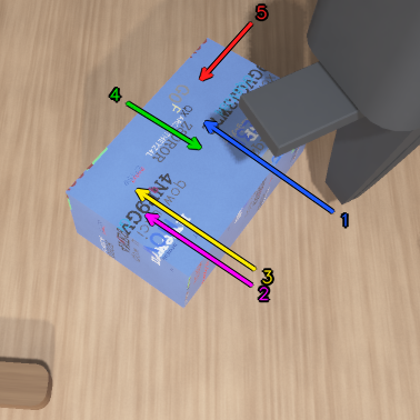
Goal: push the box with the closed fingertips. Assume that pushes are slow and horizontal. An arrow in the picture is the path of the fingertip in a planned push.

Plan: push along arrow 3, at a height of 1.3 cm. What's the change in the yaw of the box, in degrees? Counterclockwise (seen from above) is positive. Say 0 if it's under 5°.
-46
